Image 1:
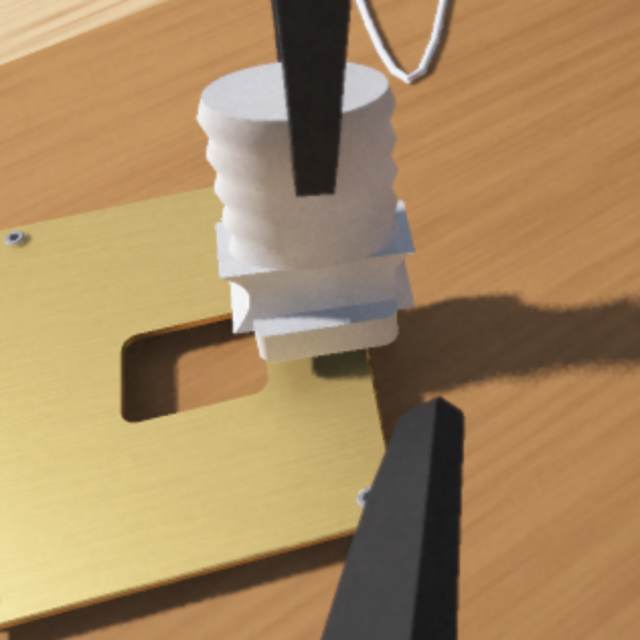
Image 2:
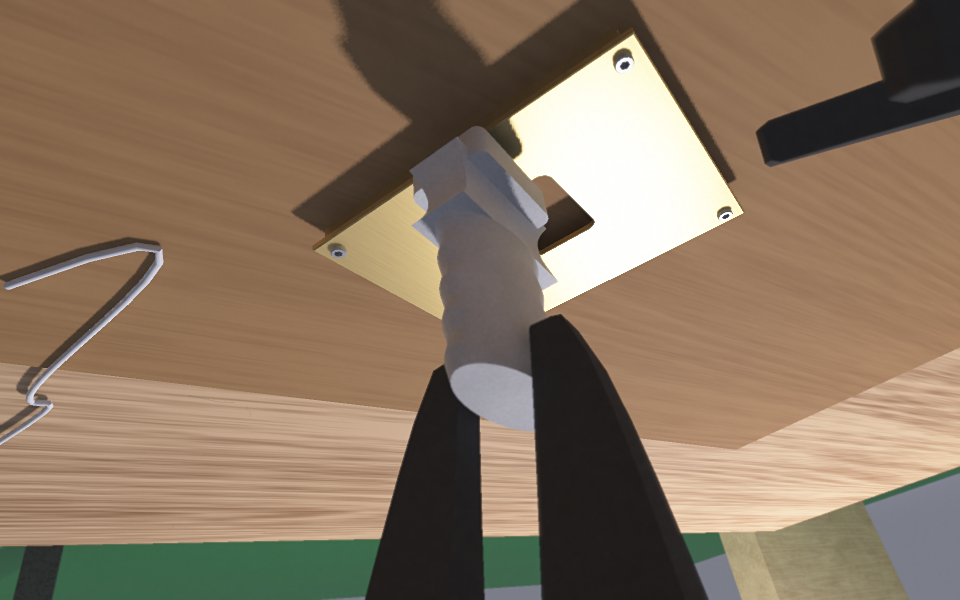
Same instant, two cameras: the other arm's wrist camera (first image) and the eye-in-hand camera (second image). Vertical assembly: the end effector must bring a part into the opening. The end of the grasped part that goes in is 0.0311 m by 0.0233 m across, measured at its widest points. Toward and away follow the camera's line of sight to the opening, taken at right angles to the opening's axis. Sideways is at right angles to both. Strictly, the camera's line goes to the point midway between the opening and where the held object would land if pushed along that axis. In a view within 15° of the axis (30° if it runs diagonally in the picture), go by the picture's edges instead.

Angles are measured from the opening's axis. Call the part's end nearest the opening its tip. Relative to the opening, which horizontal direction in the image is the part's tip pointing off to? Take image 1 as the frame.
Left
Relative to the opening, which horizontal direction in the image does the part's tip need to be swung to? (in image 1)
Right
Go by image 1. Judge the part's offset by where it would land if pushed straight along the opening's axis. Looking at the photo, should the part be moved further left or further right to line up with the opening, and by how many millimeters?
Further left, 31.6 mm
